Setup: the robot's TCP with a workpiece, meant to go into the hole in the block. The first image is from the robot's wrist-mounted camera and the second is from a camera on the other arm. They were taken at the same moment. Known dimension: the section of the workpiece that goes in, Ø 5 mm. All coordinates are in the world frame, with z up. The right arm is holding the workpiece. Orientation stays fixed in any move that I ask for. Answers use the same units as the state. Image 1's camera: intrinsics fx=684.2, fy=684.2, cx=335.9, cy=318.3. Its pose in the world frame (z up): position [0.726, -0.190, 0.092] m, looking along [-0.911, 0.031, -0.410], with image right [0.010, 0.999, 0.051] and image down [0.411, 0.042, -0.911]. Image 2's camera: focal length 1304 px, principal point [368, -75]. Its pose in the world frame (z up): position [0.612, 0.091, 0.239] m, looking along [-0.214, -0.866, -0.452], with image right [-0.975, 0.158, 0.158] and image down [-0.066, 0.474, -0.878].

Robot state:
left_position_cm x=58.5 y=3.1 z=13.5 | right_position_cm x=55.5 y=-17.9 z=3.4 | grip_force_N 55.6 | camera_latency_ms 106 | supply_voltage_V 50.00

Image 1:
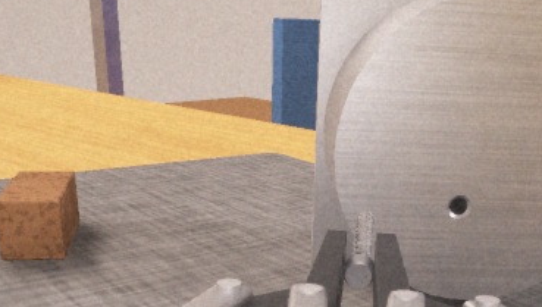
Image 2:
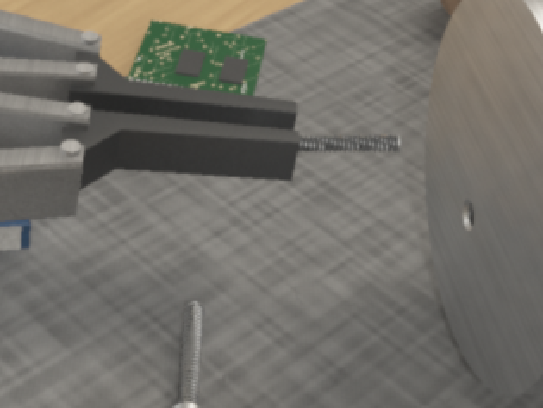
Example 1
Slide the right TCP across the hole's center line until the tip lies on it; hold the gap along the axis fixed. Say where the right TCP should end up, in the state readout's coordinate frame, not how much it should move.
x=55.3 y=-14.8 z=3.6

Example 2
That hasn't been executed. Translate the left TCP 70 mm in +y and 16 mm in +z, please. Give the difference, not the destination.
x=0.0 y=7.0 z=1.6
